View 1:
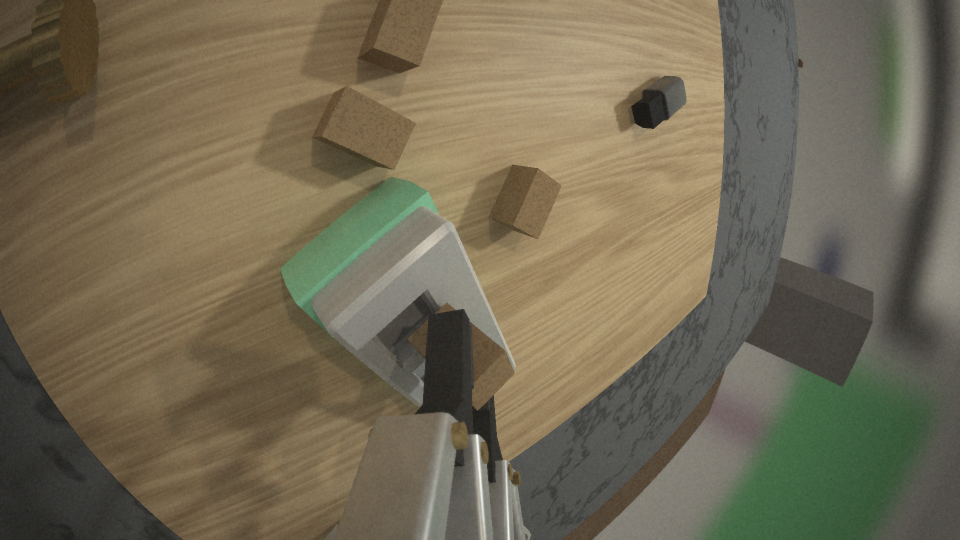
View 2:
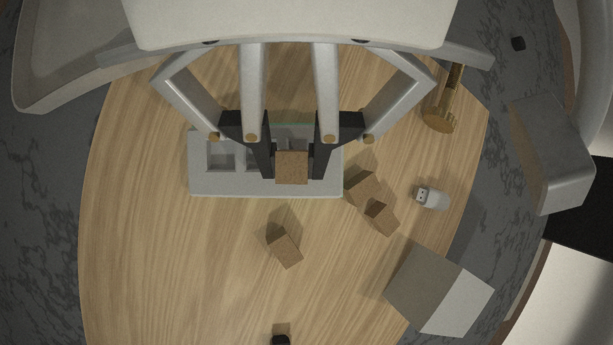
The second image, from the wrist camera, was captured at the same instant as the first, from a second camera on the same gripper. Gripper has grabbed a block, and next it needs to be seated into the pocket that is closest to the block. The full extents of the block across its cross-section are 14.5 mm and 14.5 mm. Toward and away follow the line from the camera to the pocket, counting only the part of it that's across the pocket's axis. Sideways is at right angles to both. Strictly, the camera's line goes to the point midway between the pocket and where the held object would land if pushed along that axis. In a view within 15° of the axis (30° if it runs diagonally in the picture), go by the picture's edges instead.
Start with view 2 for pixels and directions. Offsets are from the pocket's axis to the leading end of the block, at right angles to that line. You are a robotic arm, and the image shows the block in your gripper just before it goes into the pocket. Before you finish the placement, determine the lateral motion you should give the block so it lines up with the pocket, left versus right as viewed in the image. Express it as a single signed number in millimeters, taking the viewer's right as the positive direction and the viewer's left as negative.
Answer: +5 mm

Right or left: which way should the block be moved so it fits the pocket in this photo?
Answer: right

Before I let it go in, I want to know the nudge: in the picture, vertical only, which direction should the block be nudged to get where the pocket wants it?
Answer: Up

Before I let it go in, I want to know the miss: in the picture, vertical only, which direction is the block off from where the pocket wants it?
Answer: Down

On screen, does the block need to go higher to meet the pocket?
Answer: Yes
